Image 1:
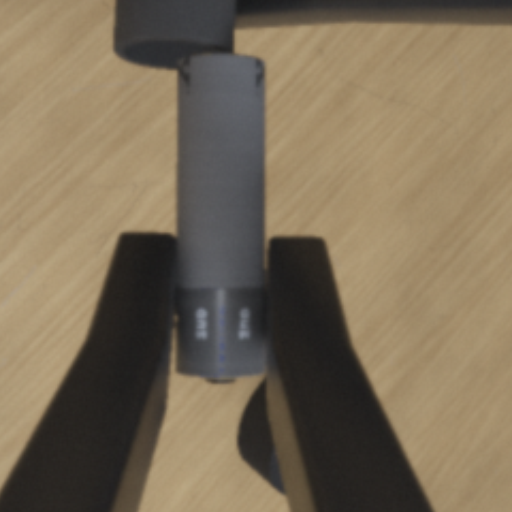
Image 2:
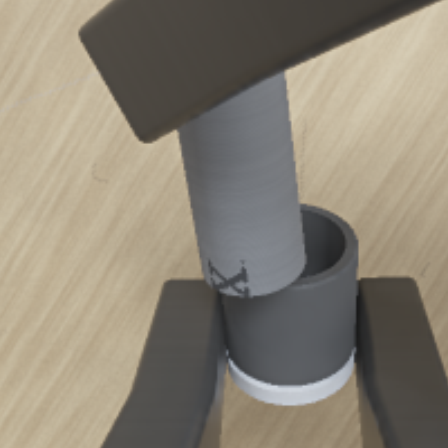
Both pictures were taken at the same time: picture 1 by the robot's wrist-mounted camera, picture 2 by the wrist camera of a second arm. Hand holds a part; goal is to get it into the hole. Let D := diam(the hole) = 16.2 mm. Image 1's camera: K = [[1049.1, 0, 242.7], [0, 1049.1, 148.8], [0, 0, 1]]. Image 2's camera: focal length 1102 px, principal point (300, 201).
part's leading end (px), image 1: (221, 60)
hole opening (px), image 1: (173, 55)
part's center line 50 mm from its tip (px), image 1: (220, 373)
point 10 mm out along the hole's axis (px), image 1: (171, 115)
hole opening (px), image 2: (289, 242)
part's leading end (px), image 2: (254, 265)
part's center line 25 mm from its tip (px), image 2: (231, 106)
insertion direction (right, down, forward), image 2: [0.00, 0.81, 0.59]
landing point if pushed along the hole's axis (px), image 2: (254, 270)
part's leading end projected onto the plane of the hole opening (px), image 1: (221, 55)
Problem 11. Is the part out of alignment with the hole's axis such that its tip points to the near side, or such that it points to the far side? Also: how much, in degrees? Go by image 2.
near side, 3 degrees
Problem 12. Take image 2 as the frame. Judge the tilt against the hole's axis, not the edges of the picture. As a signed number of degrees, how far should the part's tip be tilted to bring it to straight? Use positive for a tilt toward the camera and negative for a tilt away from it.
-3°
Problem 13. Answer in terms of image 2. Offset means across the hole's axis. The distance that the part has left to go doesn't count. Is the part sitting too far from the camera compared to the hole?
No
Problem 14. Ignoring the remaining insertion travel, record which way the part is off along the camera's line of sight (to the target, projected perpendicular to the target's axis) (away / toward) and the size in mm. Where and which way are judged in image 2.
Toward, 6.0 mm
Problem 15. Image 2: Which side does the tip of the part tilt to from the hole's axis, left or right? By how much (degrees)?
right, 5 degrees
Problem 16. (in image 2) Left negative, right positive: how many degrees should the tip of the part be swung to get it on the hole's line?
-5°
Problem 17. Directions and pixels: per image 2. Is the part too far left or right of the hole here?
left
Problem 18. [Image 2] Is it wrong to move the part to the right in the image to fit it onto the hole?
No
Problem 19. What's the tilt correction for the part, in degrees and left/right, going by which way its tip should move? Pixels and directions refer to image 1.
2° right
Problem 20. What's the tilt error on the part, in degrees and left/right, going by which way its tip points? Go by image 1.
2° left
